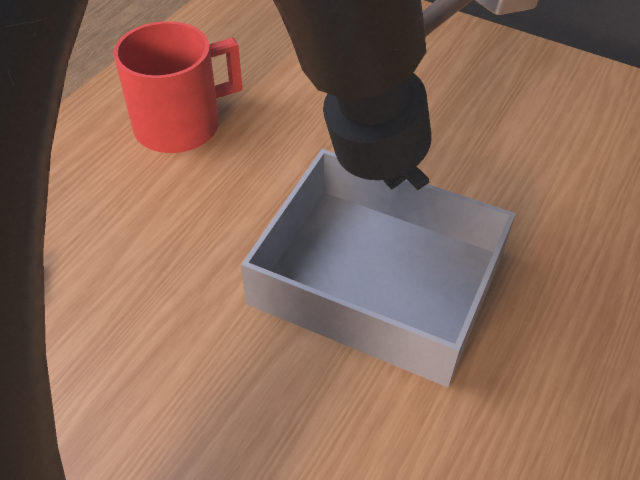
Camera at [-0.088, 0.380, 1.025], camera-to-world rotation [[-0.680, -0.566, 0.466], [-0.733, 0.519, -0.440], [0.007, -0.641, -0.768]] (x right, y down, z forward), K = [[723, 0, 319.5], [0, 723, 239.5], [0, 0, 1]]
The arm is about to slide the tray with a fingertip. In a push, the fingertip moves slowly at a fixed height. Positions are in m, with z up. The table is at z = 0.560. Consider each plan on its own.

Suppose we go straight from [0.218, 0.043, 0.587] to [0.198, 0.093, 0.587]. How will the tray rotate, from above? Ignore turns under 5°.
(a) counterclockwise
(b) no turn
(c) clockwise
a

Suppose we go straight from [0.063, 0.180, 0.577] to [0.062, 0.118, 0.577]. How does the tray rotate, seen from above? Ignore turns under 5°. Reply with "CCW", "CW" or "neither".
CCW

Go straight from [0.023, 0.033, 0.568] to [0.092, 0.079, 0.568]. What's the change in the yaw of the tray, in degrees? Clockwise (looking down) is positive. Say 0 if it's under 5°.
0
